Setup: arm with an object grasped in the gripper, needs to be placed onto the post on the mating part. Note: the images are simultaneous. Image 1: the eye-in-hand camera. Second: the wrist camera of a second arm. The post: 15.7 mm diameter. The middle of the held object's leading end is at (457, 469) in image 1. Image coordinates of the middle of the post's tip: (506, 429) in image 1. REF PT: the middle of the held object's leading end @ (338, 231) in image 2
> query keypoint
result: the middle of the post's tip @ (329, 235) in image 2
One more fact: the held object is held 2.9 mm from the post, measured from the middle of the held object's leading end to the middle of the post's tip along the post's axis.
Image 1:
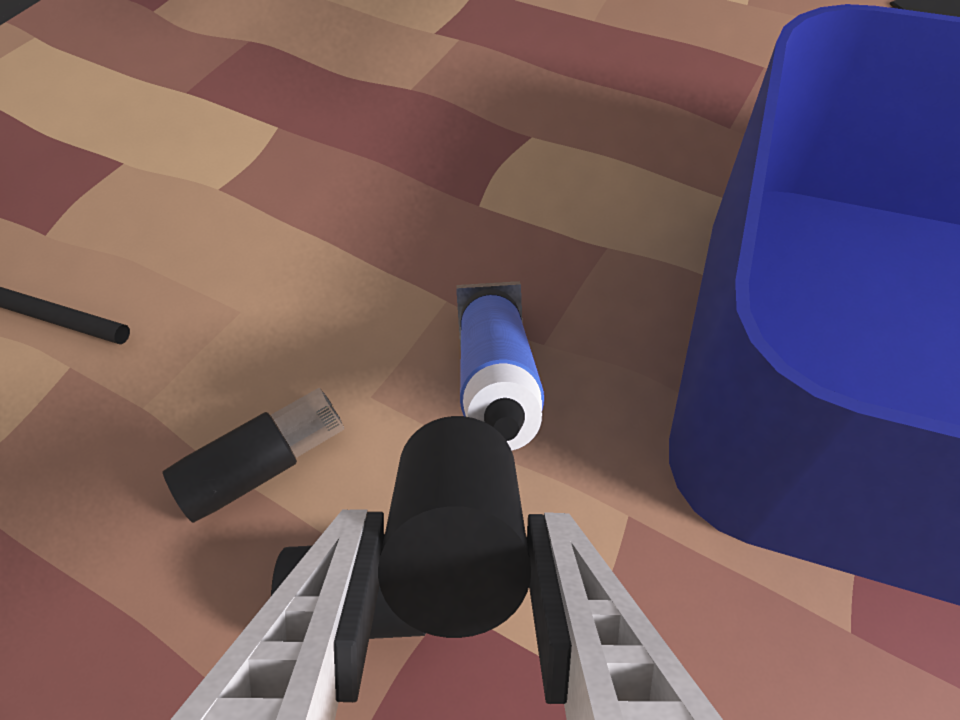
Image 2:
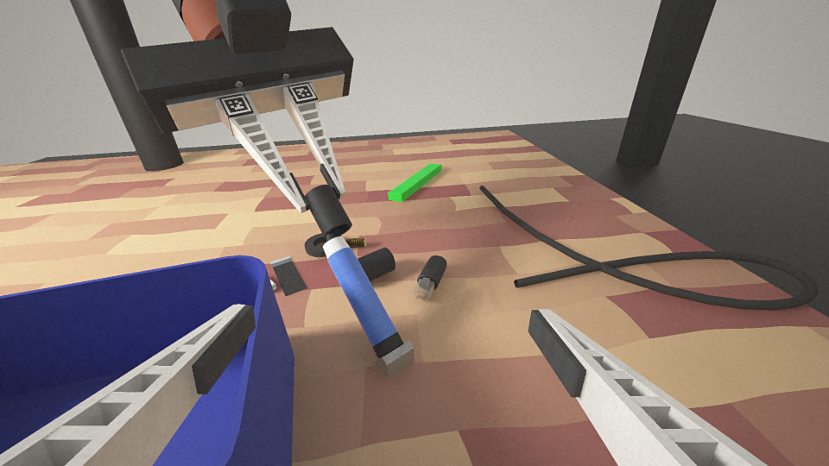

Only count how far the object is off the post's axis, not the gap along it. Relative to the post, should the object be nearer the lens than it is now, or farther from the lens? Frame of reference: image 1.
Nearer
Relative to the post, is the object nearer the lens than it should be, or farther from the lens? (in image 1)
Farther
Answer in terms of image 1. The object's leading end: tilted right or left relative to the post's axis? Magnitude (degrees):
0.0°
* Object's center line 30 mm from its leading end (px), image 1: (454, 566)
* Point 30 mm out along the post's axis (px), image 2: (309, 198)
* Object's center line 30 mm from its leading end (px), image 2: (319, 196)
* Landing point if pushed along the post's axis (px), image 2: (340, 234)
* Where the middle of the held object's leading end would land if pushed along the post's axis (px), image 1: (457, 462)
